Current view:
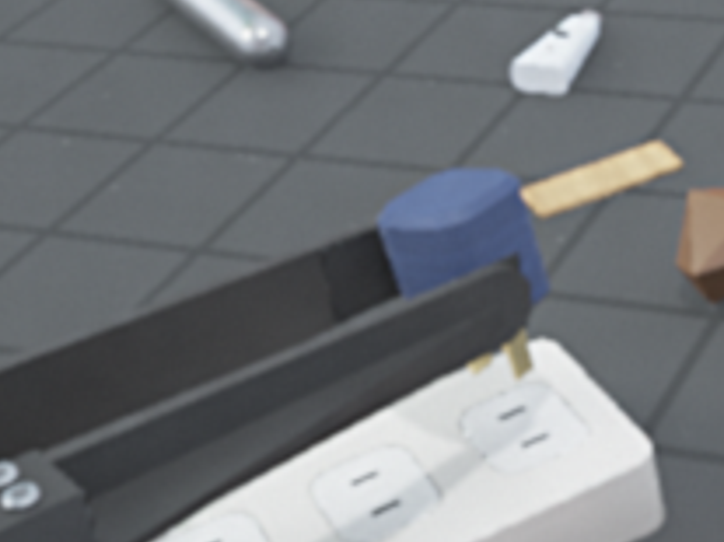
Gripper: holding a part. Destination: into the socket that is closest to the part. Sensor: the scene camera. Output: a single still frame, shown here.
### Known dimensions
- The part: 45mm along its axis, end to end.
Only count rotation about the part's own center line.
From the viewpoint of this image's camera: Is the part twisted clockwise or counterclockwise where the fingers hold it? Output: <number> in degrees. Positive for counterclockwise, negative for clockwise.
+15

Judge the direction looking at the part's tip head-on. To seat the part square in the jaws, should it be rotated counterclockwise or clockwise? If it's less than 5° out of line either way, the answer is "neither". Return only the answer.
Counterclockwise

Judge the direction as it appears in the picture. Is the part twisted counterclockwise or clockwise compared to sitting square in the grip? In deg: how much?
Counterclockwise, 15°
